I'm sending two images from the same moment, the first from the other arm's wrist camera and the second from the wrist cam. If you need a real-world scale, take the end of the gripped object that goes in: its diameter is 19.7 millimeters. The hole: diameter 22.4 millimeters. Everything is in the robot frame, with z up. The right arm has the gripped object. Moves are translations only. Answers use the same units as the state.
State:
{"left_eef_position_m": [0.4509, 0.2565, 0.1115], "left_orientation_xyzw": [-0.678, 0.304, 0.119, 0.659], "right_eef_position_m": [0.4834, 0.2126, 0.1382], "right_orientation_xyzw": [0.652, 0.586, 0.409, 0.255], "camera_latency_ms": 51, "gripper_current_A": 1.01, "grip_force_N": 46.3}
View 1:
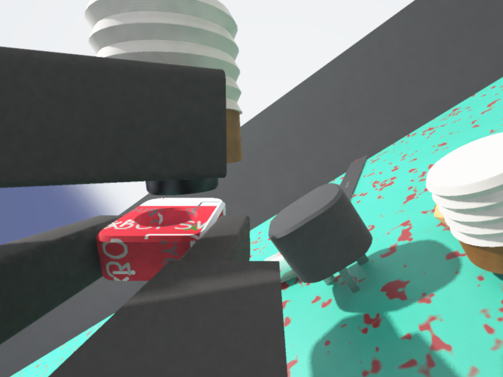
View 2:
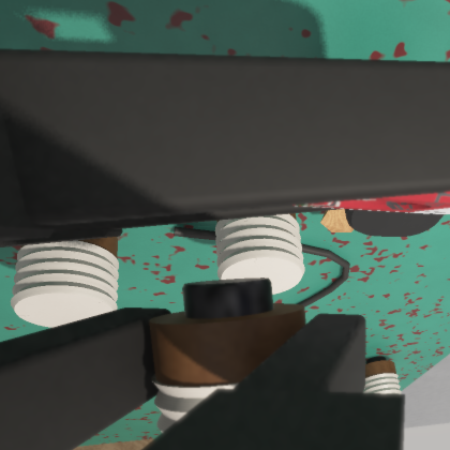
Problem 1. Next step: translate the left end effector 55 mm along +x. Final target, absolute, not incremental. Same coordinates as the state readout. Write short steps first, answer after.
Now at [0.4509, 0.2565, 0.1115]
Move by [0.0550, 0.0000, 0.0000]
x: 0.4509 + 0.0550 = 0.5059
y: 0.2565 + 0.0000 = 0.2565
z: 0.1115 + 0.0000 = 0.1115
Answer: [0.5059, 0.2565, 0.1115]
